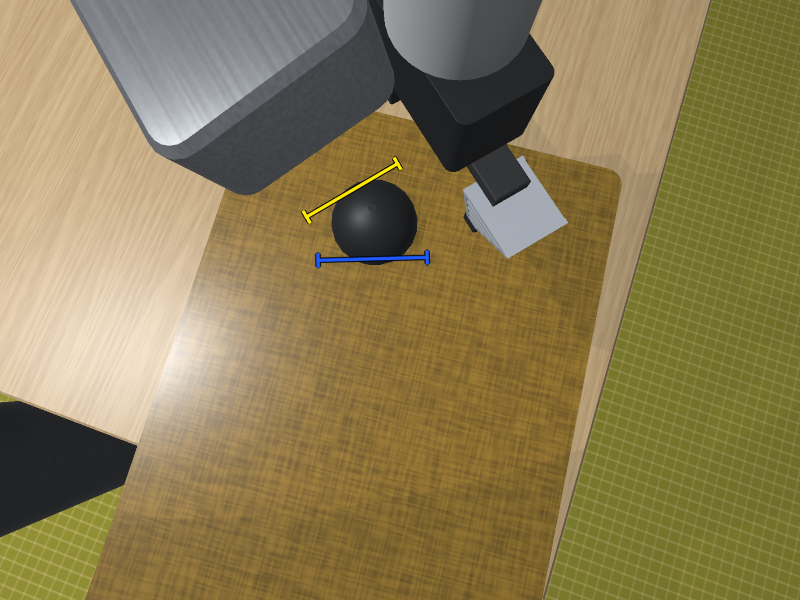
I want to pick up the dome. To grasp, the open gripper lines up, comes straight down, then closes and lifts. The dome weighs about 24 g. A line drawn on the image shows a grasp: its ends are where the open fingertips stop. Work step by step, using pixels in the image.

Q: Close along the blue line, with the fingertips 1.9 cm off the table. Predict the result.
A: Open fingertips: (318, 260) and (427, 257)
Way in: clear.
Between the pads: nothing. They close 0.6 cm to the side of it.
Answer: The fingers miss it, and close on air.
